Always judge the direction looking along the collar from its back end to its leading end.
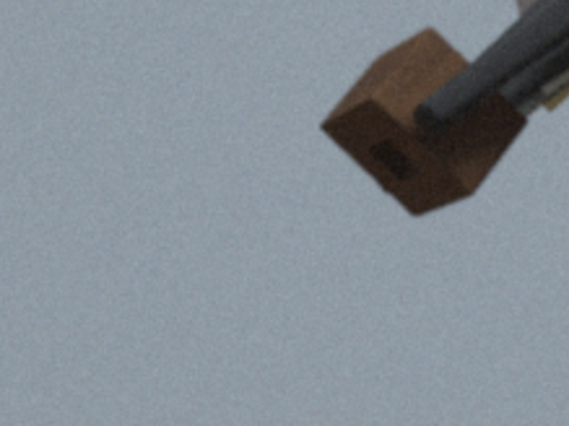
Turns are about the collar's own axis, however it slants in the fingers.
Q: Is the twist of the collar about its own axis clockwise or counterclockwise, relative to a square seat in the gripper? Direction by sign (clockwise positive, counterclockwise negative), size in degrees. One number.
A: -11
